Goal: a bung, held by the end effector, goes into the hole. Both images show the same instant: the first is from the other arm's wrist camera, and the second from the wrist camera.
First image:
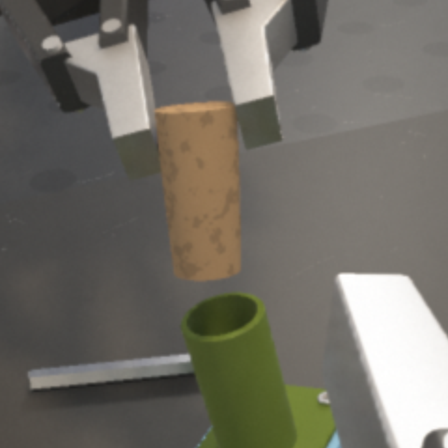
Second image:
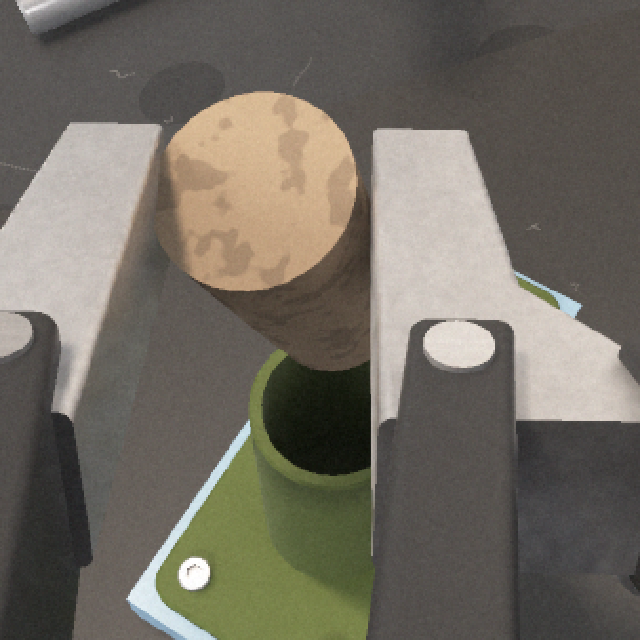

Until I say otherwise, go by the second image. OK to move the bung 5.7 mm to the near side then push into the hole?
No. Tilt the bung's tail end 11° right and 12° to the far side, pivoting on its tip. Then make that move, and slide it straight in.
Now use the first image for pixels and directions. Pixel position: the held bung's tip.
(207, 270)
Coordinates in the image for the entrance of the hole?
(221, 315)
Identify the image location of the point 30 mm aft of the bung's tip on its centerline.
(198, 142)
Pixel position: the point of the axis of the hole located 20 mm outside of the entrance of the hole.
(202, 245)
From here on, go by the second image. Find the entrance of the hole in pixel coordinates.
(334, 405)
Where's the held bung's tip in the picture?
(333, 304)
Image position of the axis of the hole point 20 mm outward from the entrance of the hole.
(333, 333)
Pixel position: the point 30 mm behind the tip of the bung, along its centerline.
(273, 218)
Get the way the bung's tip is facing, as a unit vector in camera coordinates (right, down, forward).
[0.16, 0.38, 0.91]
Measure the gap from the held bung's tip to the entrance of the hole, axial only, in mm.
16.1 mm
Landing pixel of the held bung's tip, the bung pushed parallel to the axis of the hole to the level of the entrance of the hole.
(334, 363)
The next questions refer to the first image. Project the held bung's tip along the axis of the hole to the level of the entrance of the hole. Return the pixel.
(223, 327)
